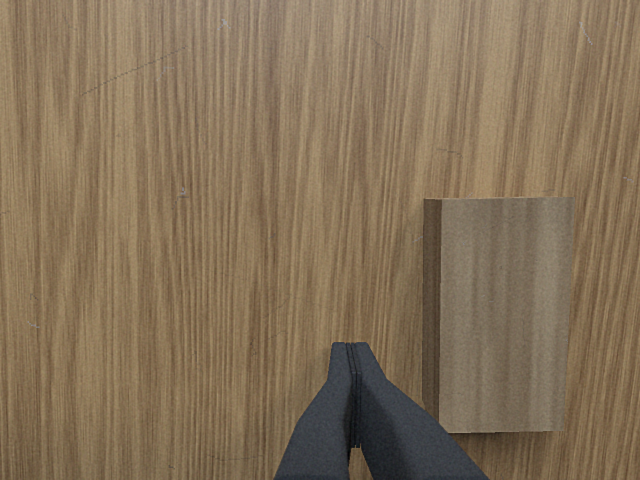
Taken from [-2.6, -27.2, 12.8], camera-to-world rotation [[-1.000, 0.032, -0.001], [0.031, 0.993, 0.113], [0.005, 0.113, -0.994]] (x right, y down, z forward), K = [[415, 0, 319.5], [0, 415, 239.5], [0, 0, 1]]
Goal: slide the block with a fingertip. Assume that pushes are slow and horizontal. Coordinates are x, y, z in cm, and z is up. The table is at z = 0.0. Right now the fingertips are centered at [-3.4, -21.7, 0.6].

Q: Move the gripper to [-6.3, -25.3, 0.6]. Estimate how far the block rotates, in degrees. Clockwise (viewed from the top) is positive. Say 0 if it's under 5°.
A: 17

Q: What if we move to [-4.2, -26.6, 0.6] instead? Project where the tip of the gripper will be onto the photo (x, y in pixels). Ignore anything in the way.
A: [371, 211]
